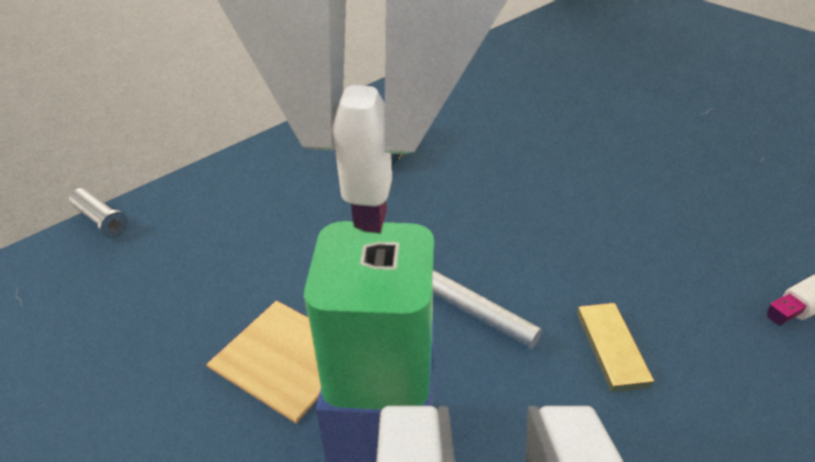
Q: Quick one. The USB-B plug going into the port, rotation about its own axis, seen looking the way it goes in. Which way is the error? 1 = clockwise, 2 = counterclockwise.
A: 1
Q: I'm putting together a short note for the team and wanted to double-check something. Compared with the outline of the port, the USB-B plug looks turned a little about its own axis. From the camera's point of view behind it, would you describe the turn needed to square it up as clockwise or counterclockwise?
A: Counterclockwise
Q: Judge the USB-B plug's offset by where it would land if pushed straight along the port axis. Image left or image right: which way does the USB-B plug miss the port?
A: Image left
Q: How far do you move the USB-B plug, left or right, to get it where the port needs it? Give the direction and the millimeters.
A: 2.0 mm right
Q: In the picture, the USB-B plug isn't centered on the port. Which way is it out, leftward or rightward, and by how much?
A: Leftward, 2.0 mm
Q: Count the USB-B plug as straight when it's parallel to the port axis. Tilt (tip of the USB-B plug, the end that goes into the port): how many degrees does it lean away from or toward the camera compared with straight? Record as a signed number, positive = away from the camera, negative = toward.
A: 9°
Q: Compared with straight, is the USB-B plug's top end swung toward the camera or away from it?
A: The top end is swung toward the camera.
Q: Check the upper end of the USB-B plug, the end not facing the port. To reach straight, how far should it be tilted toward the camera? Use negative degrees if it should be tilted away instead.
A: -9°
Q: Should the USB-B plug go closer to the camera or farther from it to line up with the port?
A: Closer
